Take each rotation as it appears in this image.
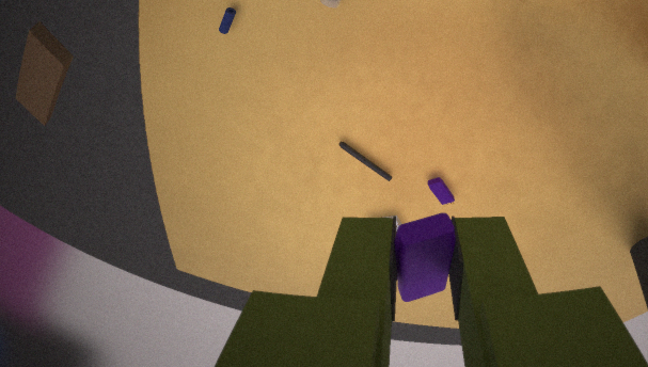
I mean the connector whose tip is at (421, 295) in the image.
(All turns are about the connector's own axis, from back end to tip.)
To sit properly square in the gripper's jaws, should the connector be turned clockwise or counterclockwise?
Clockwise
